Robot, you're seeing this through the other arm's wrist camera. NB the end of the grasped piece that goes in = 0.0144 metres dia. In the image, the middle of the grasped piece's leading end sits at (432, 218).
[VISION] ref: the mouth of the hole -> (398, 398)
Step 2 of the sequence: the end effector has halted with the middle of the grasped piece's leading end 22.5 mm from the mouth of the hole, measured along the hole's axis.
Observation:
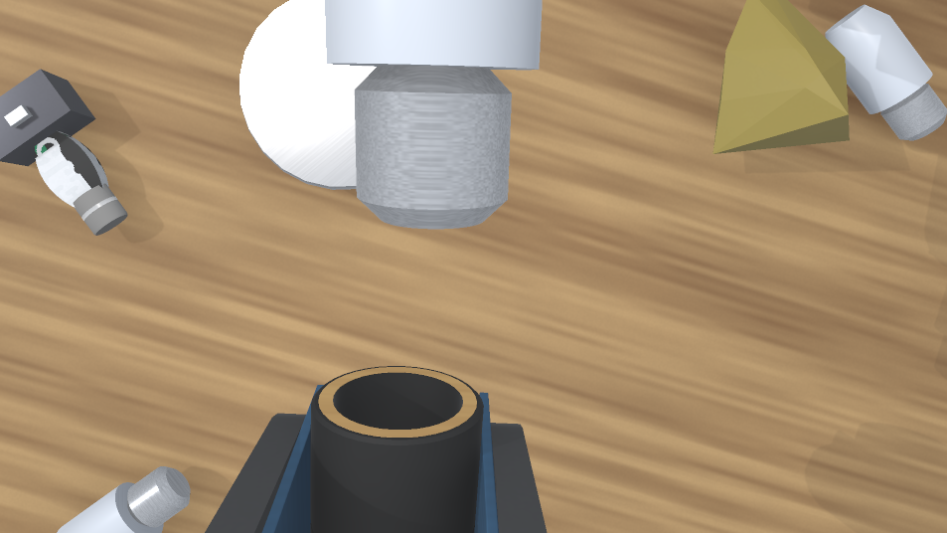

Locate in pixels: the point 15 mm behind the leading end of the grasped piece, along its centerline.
(434, 55)
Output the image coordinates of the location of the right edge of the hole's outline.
(463, 400)
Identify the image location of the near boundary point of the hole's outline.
(396, 430)
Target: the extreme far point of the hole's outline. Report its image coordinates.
(400, 372)
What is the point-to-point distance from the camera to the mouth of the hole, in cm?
8.1 cm
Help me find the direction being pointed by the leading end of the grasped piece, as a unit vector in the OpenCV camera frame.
[-0.03, 0.96, 0.27]
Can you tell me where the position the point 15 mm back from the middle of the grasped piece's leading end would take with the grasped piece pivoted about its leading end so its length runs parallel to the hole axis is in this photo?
(440, 55)
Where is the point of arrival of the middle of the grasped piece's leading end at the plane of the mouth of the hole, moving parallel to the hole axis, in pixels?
(422, 428)
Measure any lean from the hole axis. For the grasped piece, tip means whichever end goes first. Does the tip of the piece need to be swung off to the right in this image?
No.
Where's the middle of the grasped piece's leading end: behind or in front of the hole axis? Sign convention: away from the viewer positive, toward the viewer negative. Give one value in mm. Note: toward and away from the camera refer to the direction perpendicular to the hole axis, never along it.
-7.0
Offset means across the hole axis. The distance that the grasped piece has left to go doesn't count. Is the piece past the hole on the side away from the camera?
No
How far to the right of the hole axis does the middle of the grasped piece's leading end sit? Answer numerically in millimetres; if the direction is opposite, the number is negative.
2.7
